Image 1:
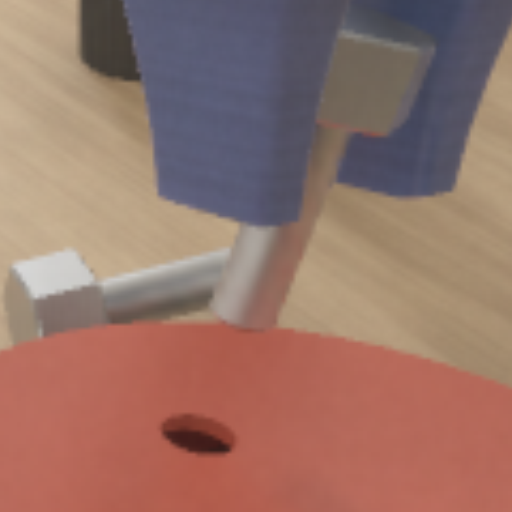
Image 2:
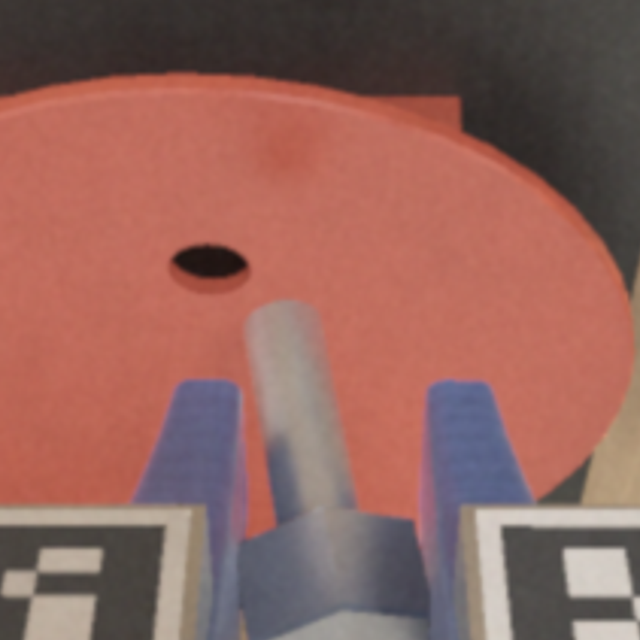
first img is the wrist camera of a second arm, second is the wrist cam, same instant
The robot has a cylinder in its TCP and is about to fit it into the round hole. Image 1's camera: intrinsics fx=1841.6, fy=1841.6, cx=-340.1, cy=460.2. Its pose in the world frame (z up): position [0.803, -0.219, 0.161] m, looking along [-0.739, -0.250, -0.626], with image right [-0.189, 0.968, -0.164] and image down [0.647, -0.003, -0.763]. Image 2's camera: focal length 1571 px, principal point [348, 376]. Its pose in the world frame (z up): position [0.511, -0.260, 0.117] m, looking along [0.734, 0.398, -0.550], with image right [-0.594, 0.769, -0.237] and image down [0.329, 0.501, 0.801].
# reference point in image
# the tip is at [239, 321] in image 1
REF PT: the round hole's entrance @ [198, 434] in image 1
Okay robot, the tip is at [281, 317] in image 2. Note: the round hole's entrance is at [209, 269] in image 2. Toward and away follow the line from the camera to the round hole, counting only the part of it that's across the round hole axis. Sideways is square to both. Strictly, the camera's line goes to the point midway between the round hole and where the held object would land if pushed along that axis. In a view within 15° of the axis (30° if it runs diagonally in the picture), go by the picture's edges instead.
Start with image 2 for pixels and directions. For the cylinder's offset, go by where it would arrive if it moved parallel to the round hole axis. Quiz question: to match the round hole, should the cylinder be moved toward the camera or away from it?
Away from it

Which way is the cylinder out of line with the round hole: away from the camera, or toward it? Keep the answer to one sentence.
It is out of line toward the camera.

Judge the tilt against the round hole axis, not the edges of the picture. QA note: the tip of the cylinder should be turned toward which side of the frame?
Right

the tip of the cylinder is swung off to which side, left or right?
left
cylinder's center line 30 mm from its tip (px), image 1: [338, 71]
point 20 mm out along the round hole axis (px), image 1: [238, 277]
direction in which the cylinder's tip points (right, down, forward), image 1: [-0.20, 0.86, 0.48]
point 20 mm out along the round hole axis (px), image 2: [199, 433]
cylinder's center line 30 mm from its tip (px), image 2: [331, 594]
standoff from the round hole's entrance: 10.2 mm
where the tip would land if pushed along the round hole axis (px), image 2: [283, 235]
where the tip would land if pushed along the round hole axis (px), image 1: [220, 398]

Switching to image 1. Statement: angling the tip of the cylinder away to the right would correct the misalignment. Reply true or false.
true

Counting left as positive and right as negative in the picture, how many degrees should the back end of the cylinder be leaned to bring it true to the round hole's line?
7°
